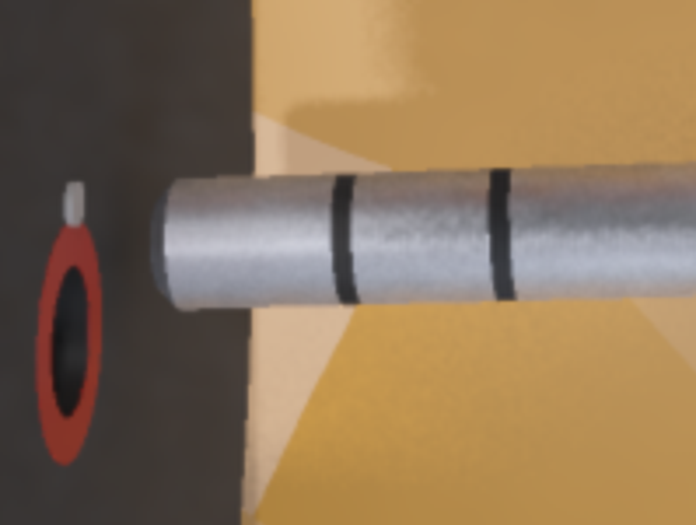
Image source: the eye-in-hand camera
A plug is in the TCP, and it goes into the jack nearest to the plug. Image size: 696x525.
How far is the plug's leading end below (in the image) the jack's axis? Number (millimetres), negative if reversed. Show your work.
Tip at (160, 244), jack at (70, 341)
Gap along the axis ≈ 1.9 mm
Pushed straight in, it lands at (123, 243)
Its miss has a component of 98.9 px toward the top of the picture
Scale that way ≈ 21.45 px/mm
Offset = 98.9 / 21.45 = 4.6 mm
Answer: -4.6

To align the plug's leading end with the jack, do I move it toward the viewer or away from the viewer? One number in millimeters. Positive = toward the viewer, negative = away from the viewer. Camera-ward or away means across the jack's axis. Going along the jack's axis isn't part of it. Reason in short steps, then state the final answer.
Tip at (160, 244), jack at (70, 341)
Gap along the axis ≈ 1.9 mm
Pushed straight in, it lands at (123, 243)
Its miss has a component of 48.7 px away from the viewer
Scale that way ≈ 5.31 px/mm
Offset = 48.7 / 5.31 = 9.2 mm
Answer: 9.2
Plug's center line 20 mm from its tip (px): (567, 232)
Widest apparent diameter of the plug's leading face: 91 px
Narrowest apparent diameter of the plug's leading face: 21 px
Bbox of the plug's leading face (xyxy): [150, 199, 171, 289]
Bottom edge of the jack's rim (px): (67, 418)
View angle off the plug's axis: 77°
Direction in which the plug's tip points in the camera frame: [-0.99, 0.05, 0.15]
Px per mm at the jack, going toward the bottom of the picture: 22.5
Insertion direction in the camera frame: [-0.99, 0.00, 0.15]
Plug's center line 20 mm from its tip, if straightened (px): (568, 253)
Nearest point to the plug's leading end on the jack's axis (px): (111, 342)
